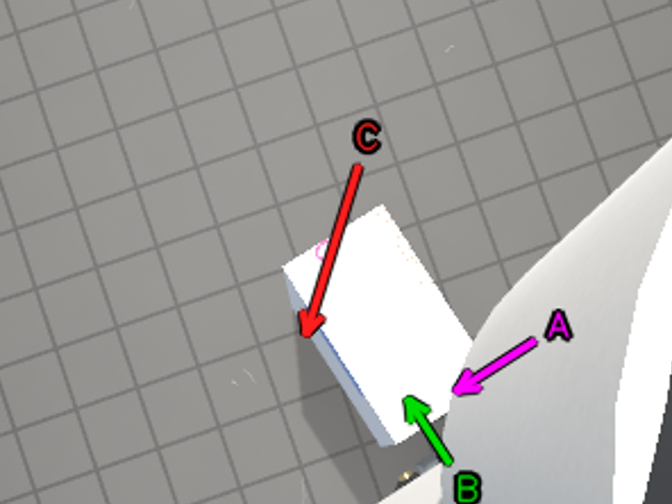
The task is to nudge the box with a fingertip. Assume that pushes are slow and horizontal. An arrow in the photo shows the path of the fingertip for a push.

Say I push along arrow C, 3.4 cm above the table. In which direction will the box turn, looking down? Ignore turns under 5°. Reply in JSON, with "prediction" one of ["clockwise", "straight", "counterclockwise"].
{"prediction": "counterclockwise"}
